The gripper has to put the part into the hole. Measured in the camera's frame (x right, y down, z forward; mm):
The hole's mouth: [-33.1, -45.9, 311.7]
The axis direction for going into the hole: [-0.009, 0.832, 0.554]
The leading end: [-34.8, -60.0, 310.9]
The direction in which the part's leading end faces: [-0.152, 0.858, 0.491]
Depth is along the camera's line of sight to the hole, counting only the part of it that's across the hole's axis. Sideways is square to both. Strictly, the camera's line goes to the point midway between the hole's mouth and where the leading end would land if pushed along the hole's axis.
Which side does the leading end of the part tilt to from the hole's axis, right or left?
Left
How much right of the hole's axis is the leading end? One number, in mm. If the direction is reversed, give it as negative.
-1
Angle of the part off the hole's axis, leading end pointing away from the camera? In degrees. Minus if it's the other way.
-3
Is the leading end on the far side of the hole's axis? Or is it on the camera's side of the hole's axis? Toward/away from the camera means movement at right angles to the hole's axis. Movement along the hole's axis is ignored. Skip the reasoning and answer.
Far side
